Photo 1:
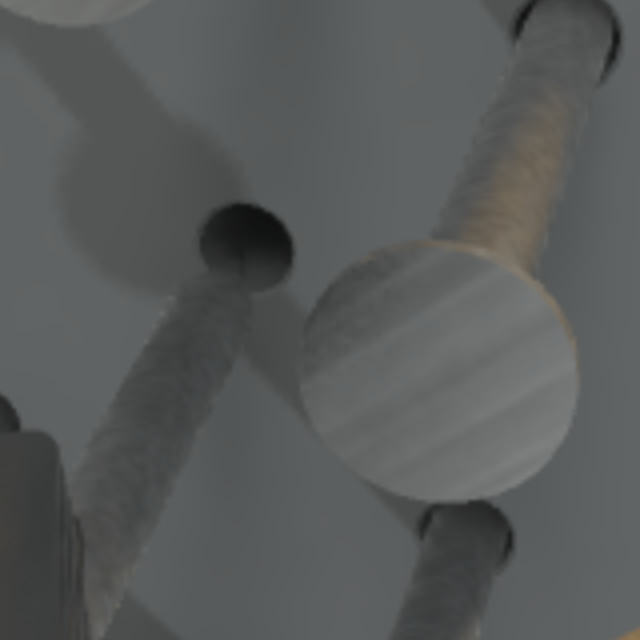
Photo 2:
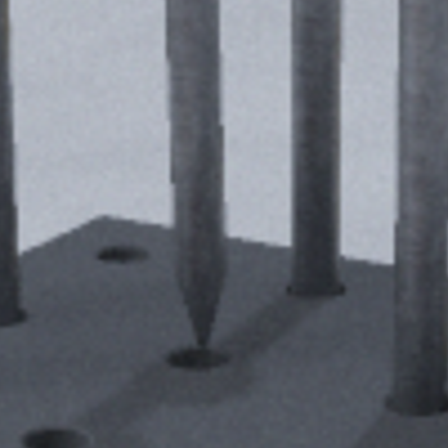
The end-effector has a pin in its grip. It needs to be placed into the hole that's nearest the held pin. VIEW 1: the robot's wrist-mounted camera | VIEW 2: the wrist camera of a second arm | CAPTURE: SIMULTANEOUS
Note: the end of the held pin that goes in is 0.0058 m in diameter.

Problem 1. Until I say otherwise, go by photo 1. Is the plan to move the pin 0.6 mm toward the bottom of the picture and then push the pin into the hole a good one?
No. That move goes the wrong way. Tilt the pin's tail end 2° to the left, pivoting on its tip. Move the pin 0.6 mm toward the top of the picture. Then push it straight in.
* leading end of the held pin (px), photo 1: (237, 264)
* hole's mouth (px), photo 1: (245, 250)
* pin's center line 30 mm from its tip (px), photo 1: (136, 455)
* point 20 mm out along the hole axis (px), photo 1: (170, 368)
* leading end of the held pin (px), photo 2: (203, 347)
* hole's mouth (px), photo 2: (197, 357)
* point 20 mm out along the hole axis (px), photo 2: (194, 184)
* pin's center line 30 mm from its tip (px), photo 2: (194, 82)
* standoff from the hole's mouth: 1.1 mm
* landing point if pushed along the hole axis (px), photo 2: (203, 357)
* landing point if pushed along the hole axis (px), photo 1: (240, 258)

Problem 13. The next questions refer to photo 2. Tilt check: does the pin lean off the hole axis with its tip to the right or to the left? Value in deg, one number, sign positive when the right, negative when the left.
1

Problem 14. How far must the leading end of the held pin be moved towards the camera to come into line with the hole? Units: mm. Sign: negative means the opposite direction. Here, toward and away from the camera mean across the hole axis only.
-0.1
